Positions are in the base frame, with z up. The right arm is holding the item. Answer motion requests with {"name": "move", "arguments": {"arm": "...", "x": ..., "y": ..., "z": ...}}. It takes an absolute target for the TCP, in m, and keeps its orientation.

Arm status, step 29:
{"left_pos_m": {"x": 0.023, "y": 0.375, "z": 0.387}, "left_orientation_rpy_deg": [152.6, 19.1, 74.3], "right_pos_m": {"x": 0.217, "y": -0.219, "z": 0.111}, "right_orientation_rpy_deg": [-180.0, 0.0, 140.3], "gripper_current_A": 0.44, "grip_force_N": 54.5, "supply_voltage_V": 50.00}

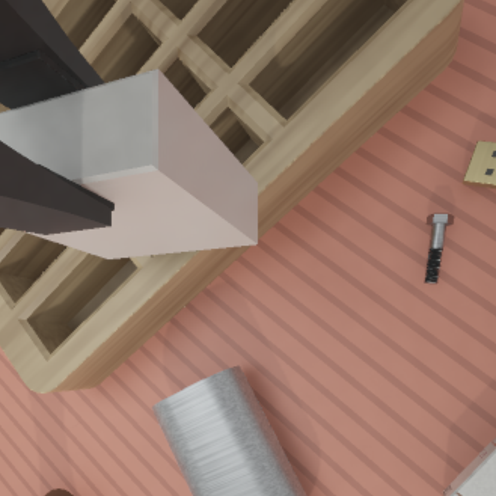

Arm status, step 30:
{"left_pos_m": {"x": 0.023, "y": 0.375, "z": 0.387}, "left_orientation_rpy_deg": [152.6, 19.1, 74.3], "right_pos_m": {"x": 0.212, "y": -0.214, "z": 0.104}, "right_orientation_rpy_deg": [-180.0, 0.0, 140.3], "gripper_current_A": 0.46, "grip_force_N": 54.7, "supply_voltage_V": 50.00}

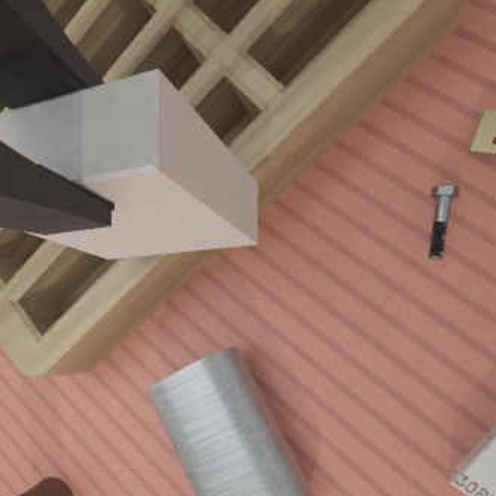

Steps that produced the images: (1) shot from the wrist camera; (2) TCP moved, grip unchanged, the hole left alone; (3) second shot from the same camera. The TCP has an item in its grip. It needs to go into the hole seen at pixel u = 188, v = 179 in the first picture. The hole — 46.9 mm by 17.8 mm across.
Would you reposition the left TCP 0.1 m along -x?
{"name": "move", "arguments": {"arm": "left", "x": -0.077, "y": 0.375, "z": 0.387}}

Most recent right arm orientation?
[-180.0, 0.0, 140.3]
